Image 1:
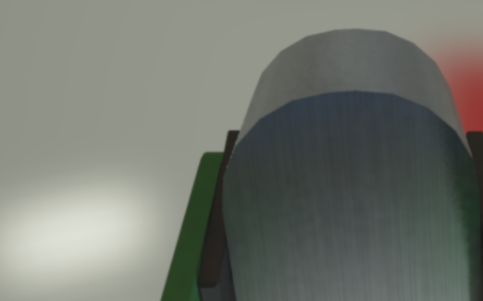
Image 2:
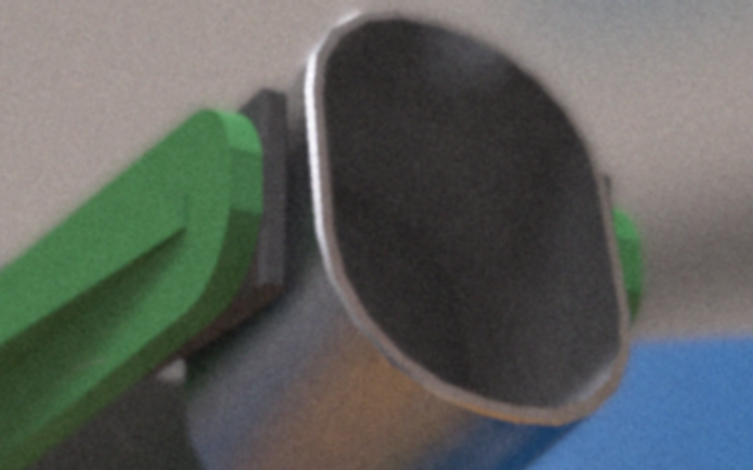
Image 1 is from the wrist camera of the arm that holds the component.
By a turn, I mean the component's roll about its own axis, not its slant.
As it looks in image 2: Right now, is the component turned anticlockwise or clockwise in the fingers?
Clockwise

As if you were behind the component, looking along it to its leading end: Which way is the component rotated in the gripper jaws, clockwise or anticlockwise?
Anticlockwise
